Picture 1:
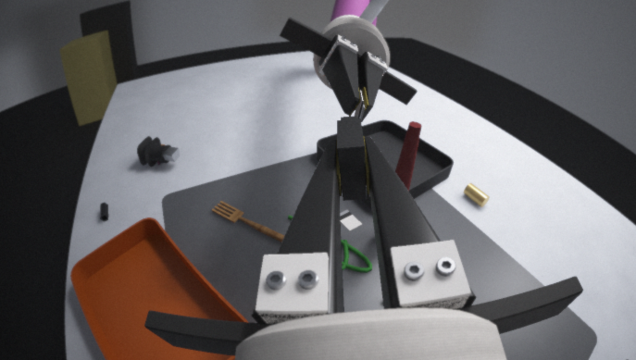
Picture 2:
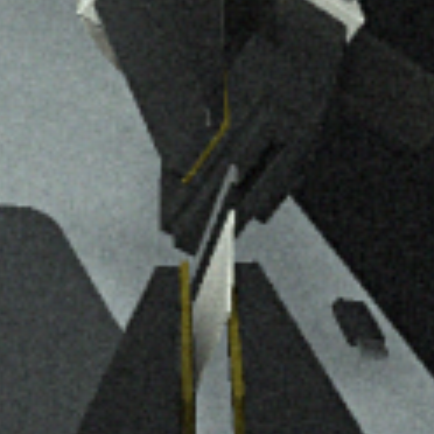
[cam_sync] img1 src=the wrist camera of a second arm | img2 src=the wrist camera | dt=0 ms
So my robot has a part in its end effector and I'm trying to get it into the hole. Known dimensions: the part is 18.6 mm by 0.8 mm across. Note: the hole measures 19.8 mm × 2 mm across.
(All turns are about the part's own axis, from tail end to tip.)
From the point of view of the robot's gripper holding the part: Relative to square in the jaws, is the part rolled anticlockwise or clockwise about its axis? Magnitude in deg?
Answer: 18.6° clockwise
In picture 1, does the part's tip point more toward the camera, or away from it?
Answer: toward
